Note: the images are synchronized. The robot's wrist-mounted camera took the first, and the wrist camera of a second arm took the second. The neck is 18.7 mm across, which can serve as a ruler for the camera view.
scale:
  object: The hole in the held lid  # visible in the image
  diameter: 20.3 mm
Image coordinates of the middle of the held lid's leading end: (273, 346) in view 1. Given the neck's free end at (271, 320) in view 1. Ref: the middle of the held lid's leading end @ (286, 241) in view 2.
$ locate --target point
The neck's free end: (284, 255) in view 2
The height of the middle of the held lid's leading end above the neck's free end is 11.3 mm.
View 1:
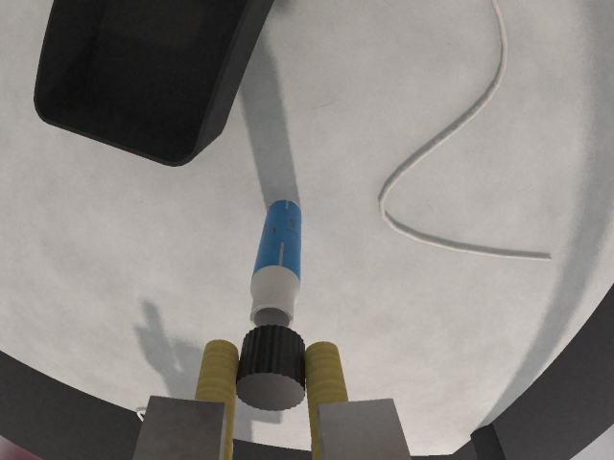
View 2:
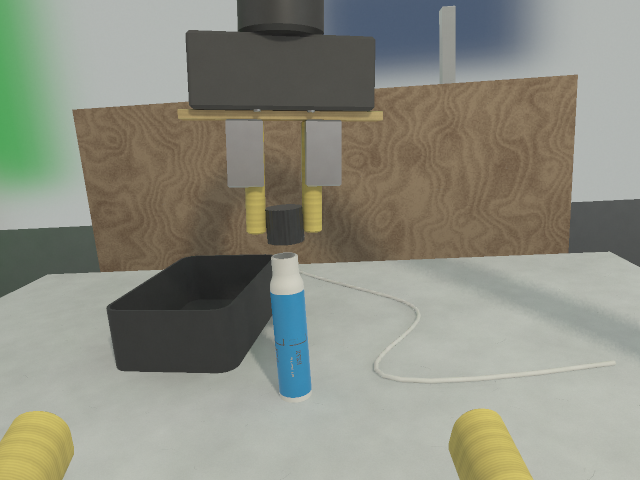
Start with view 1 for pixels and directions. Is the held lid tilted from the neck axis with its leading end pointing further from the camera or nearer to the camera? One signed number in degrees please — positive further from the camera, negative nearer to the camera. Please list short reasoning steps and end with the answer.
If it were straight, the held lid would be seen about 48° from end-on
It's seen about 48° from end-on
Its rear end leans 48 - 48 = 0°
Answer: 0

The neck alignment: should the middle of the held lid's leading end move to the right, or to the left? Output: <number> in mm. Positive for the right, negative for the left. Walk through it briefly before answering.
Leading end at (273, 346), neck at (271, 320)
Gap along the axis ≈ 11.3 mm
Pushed straight on, it lands at (275, 327)
Its miss has a component of 4.8 px to the right
Scale that way ≈ 2.33 px/mm
Offset = 4.8 / 2.33 = 2.1 mm
Answer: -2.1

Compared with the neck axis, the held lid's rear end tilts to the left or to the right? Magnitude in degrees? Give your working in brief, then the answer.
Leading end at (273, 346)
20 mm back along its center line: (270, 385)
If it were straight, that would be at (270, 385)
The difference has a component of 0.1 px to the left
At about 2.75 px/mm, that's 0.1 / 2.75 = 0.0 mm
Its rear end leans asin(0.0 / 20) = 0° that way
Answer: 0 degrees

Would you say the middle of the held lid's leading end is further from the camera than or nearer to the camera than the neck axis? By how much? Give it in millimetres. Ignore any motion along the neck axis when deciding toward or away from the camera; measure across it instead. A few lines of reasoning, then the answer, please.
View 1: leading end at (273, 346), neck at (271, 320)
View 2: leading end at (286, 241), neck at (284, 255)
Let g be the gap along the axis, d the offset away from view 1's camera, and s the offset to the right in view 1
s ≈ 2.1 mm
In view 1 it looks 10.5 mm out along the axis: 0.69 g + 0.72 d - 0.01 s = 10.5
In view 2 it looks 10.0 mm out along the axis: 0.97 g - 0.26 d = 10.0
Solving: g = 11.3 mm, d = 3.8 mm
Answer: 3.8 mm further
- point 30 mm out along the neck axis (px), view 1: (265, 376)
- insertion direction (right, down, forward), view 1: [-0.01, -0.47, 0.88]
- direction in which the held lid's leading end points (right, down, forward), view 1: [-0.01, -0.47, 0.88]
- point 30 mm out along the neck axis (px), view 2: (280, 213)
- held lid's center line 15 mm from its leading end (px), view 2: (284, 219)
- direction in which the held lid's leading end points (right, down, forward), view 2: [0.06, 0.97, 0.23]
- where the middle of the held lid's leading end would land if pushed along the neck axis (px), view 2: (287, 256)

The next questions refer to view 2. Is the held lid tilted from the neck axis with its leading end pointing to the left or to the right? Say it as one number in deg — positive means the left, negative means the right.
0
